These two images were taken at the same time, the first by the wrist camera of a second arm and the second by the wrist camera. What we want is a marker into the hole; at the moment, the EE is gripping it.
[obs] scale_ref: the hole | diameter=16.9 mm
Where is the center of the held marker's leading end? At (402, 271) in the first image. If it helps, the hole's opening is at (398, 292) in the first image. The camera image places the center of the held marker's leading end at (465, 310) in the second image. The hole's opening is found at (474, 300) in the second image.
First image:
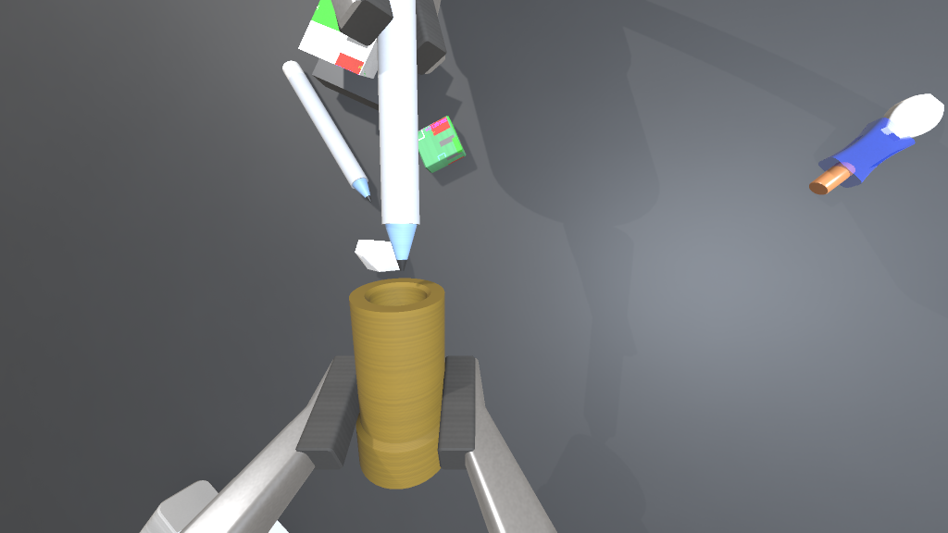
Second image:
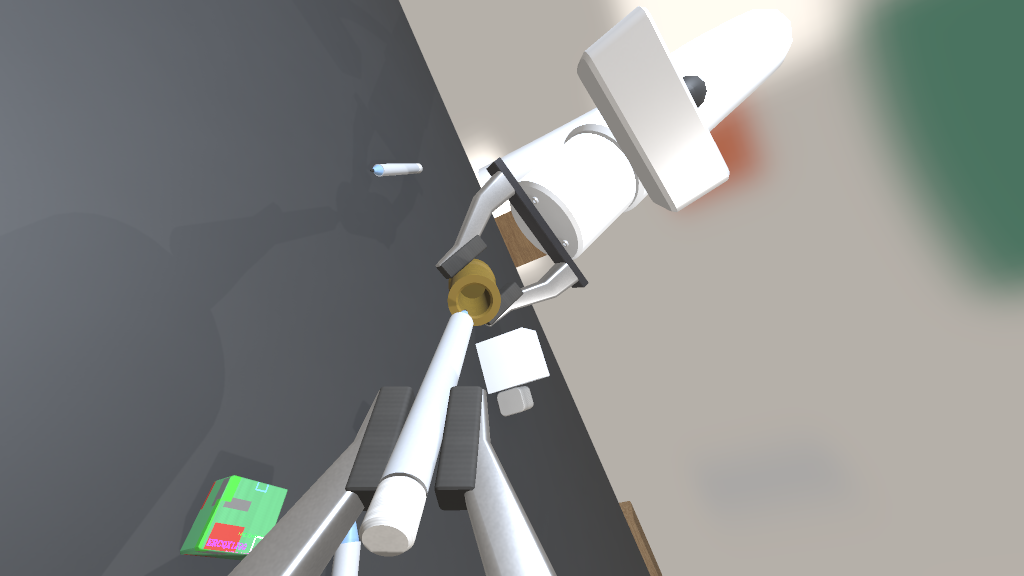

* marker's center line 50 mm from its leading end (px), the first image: (398, 105)
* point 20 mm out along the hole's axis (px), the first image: (395, 226)
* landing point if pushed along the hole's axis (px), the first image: (402, 286)

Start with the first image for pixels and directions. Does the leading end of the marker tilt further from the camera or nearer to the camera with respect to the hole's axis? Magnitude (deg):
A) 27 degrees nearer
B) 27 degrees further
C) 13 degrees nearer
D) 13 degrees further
C

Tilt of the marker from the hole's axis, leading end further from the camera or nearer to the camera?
nearer
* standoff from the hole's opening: 5 mm
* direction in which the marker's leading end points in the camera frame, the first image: [0.01, 1.00, 0.07]
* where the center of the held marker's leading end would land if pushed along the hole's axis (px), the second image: (465, 307)

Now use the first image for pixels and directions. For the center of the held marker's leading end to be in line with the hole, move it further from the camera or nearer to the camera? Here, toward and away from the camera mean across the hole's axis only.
nearer

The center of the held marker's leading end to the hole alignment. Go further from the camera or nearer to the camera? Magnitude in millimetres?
nearer, 6 mm
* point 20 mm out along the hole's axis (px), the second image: (476, 311)
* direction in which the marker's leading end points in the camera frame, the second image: [0.02, -0.35, 0.94]
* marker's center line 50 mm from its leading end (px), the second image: (445, 366)

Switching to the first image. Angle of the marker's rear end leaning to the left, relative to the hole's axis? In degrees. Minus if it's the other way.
-1

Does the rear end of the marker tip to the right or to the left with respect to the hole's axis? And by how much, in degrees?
right, 1 degree
